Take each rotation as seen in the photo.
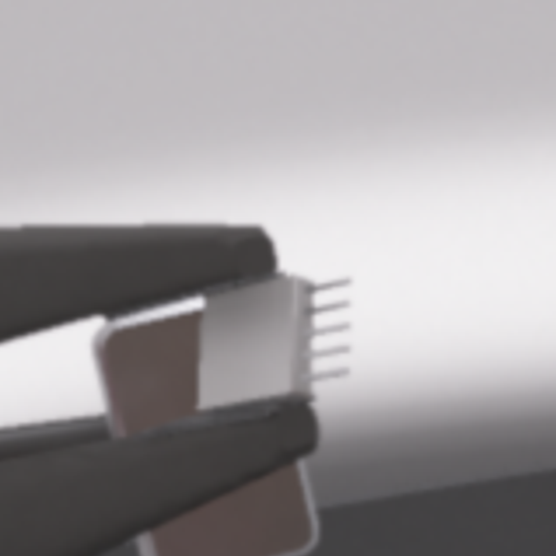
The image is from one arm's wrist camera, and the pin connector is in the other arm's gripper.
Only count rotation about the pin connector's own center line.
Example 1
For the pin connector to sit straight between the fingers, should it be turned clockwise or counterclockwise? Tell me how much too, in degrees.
23° counterclockwise
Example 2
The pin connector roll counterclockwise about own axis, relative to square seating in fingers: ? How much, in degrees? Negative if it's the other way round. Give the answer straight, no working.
-23
